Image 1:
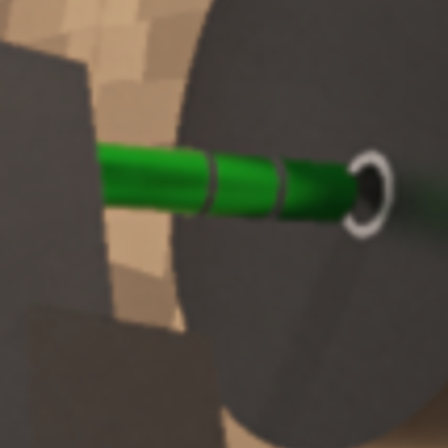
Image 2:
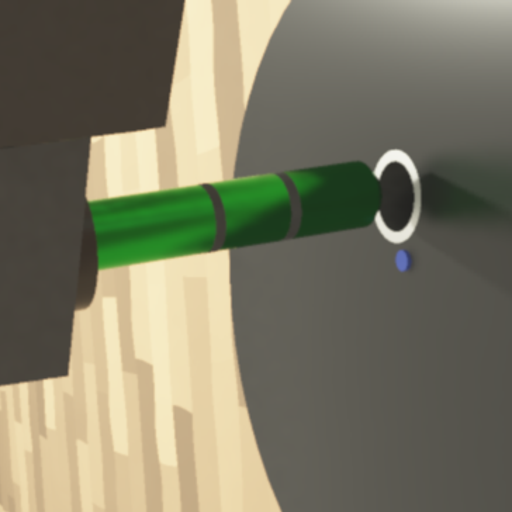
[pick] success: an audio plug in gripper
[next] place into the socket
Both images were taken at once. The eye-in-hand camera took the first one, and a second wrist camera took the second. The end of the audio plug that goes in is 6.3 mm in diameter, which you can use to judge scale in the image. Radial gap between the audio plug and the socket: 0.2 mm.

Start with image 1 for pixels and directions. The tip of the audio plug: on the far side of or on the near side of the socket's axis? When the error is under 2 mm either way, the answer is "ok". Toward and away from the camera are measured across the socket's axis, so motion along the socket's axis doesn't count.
ok
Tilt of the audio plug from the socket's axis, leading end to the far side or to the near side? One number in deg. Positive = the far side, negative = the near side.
-4
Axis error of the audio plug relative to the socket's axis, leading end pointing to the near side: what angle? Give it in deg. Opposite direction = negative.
4
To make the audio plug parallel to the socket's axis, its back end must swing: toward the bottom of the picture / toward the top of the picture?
up
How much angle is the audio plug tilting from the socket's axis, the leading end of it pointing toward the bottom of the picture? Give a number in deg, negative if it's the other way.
-4
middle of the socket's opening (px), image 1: [366, 194]
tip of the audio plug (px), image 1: [347, 193]
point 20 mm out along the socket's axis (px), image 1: [203, 169]
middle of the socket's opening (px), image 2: [395, 196]
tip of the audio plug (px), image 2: [368, 192]
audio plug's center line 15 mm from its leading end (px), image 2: [224, 215]
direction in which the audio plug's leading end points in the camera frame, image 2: [0.96, -0.17, 0.24]
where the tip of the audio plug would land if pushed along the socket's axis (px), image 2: [396, 190]
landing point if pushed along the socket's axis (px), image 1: [369, 197]
